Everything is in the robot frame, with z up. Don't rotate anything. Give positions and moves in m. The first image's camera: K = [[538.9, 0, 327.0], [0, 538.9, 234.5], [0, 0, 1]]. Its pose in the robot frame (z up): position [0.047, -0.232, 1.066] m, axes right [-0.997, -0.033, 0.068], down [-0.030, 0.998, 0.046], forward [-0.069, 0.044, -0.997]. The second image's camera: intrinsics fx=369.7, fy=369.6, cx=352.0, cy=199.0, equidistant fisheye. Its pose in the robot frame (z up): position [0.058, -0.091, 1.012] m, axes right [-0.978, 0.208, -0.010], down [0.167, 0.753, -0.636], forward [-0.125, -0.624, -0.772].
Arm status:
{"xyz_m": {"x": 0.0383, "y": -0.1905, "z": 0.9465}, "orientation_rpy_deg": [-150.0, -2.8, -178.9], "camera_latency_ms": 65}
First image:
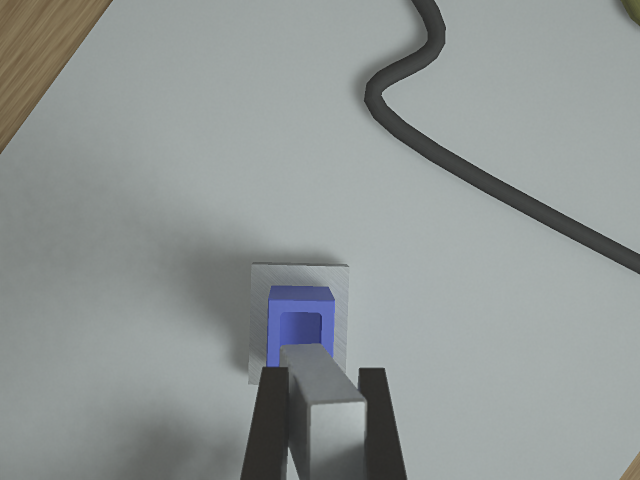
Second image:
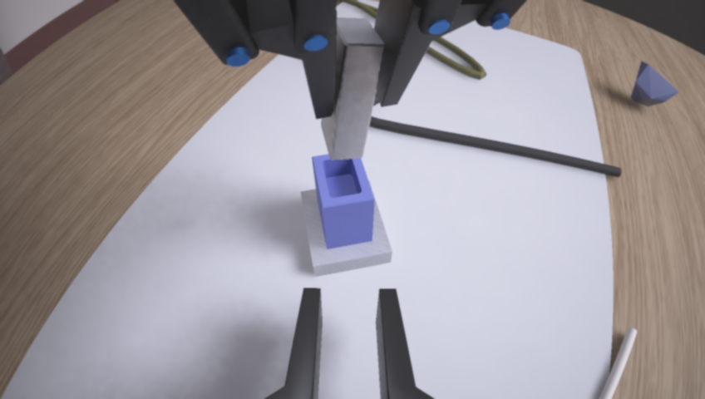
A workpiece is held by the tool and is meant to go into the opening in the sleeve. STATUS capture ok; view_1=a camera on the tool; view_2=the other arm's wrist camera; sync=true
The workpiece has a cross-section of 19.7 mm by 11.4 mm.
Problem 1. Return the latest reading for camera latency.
65 ms

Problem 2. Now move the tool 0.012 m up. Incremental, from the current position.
{"x": 0.0000, "y": 0.0000, "z": 0.0120}

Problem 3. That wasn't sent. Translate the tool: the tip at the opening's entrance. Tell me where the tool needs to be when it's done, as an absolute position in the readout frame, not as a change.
{"x": 0.0381, "y": -0.1940, "z": 0.9249}
